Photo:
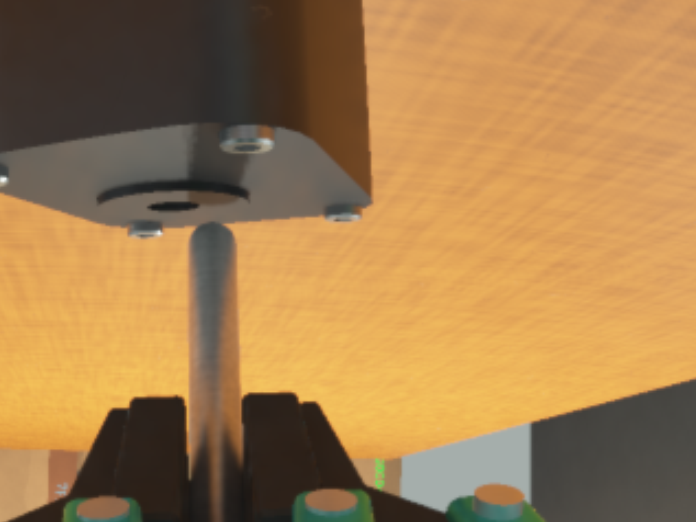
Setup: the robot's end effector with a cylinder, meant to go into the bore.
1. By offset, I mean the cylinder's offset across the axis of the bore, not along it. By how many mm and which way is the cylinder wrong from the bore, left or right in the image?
5.1 mm right

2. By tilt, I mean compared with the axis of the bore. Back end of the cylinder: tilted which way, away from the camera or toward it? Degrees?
Toward the camera, 21.8°

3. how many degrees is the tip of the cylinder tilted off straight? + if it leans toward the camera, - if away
-21.8°
